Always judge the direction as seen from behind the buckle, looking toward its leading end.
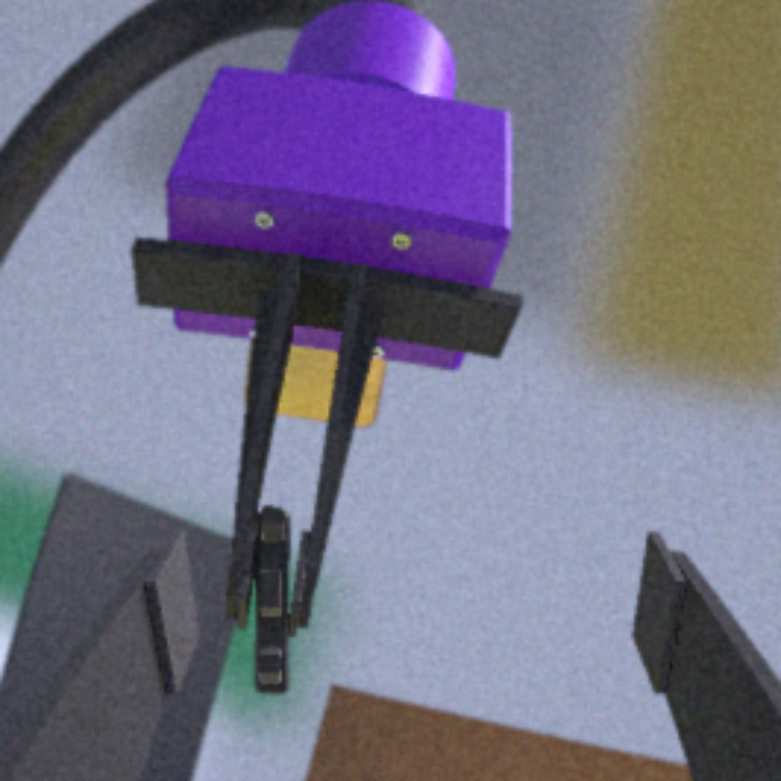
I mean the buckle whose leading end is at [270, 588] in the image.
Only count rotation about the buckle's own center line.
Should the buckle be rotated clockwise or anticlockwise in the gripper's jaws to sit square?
anticlockwise

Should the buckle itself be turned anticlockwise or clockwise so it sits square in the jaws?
anticlockwise

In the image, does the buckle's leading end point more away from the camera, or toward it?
toward
